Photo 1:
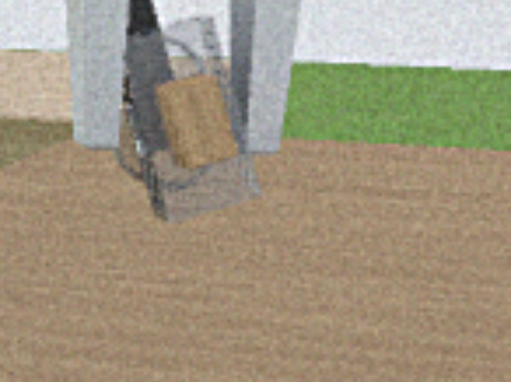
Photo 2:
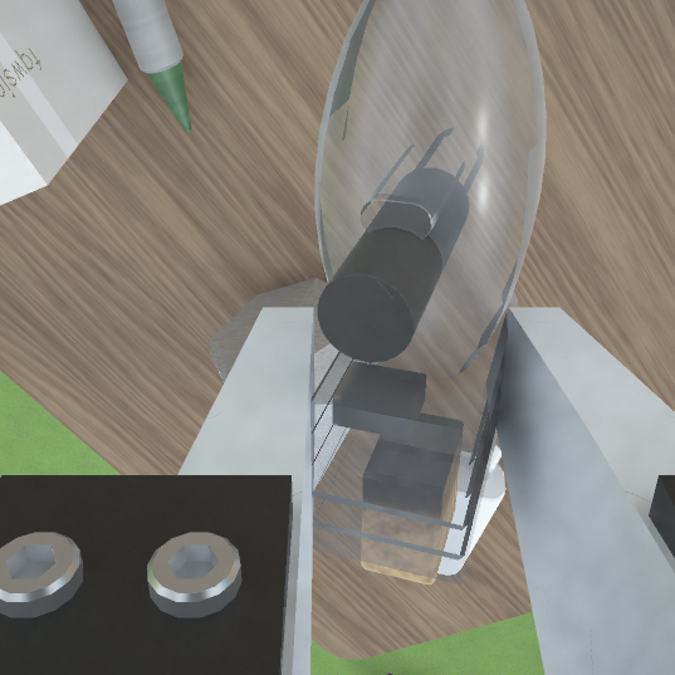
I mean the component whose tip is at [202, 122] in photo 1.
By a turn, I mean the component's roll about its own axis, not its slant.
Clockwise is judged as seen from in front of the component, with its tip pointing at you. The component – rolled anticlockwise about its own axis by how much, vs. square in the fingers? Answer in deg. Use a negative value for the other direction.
+18

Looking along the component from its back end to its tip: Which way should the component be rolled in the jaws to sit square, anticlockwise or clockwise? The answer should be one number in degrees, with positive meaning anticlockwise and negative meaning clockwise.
+18

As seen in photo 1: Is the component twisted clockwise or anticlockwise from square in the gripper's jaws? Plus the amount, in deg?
18° anticlockwise
